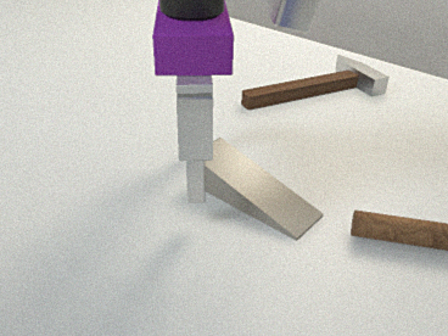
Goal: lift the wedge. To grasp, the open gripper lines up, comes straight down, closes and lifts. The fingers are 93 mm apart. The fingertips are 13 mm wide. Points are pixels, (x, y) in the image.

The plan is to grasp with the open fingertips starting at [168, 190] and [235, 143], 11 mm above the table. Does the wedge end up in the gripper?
Yes
